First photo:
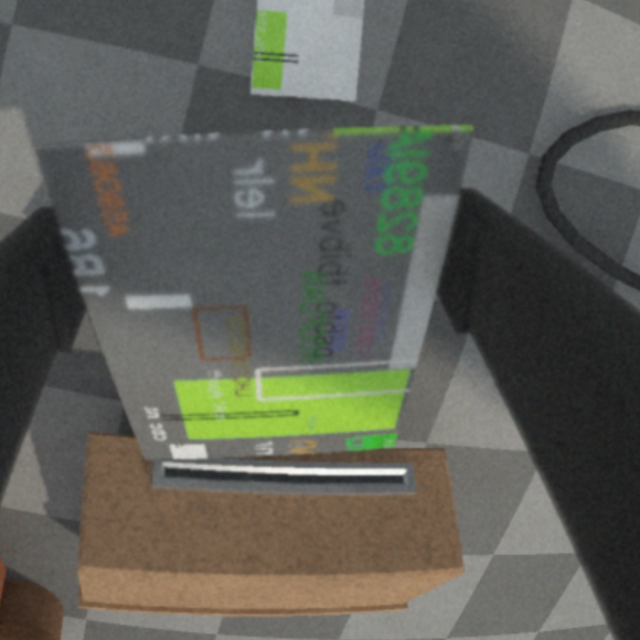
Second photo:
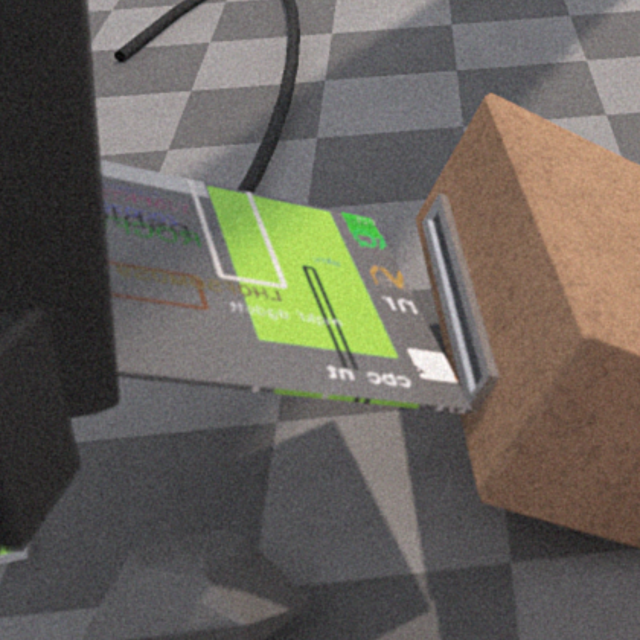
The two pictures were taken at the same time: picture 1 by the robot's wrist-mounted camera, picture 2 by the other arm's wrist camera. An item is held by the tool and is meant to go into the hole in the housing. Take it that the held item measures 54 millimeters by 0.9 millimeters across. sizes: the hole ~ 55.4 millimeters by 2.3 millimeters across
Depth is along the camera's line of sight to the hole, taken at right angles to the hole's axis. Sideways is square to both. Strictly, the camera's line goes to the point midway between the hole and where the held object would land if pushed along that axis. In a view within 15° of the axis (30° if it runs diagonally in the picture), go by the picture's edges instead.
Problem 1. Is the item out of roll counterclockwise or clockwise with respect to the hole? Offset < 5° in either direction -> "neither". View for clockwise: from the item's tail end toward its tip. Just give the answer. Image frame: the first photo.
neither
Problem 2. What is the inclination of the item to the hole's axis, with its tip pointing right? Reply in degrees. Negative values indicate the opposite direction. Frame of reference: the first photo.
13
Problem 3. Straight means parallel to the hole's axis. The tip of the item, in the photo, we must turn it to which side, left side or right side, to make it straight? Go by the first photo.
left
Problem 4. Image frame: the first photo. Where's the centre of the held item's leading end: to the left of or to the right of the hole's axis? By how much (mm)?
Left, 6.4 mm
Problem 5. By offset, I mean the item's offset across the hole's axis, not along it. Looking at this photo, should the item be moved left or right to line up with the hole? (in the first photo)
It should be moved right.
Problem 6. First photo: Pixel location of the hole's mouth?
(289, 476)
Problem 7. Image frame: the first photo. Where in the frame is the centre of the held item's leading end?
(268, 454)
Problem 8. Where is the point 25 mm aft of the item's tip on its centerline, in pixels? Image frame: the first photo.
(266, 396)
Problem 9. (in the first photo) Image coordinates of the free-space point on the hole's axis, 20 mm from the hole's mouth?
(312, 442)
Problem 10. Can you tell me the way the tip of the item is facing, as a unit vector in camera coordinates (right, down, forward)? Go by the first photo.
[0.01, 0.70, 0.71]
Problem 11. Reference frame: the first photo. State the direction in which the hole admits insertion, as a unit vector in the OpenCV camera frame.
[-0.21, 0.64, 0.74]
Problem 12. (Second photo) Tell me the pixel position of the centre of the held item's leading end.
(417, 307)
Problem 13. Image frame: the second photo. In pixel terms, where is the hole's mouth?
(451, 288)
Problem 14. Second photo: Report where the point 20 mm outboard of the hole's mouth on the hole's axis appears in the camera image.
(348, 248)
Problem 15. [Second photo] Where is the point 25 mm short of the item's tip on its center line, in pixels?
(280, 284)
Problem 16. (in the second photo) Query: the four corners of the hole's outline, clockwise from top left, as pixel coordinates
(435, 209), (479, 376), (472, 387), (429, 218)
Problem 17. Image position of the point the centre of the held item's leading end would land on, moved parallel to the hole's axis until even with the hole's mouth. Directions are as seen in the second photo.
(448, 318)
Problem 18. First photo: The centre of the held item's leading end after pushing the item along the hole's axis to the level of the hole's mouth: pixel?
(263, 464)
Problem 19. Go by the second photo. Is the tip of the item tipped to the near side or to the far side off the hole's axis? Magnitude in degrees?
Far side, 10°
